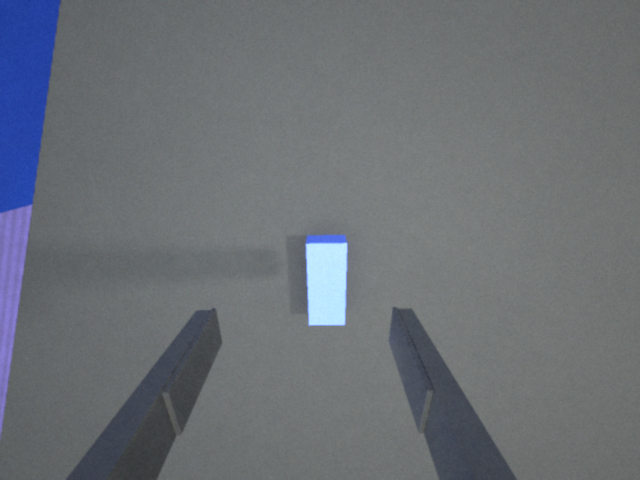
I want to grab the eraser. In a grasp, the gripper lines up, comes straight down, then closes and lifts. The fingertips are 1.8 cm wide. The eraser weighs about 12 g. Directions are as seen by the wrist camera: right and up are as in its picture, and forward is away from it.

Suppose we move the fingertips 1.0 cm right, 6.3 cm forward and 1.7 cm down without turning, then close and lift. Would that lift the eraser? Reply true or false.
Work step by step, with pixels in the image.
Open fingertips: [271, 320] and [379, 319]
Their height above the table: 0.6 cm
Way in: clear.
The fingers overlap it by 0.6 cm from their tips.
Width at the pads: 2.1 cm
Once gripped, the pads press on it head-on.
Weight: about 12 g
Center of mass: [326, 281], 2.5 cm horizontally from the middle of where it's gripped
The pads can hold that.
Answer: true
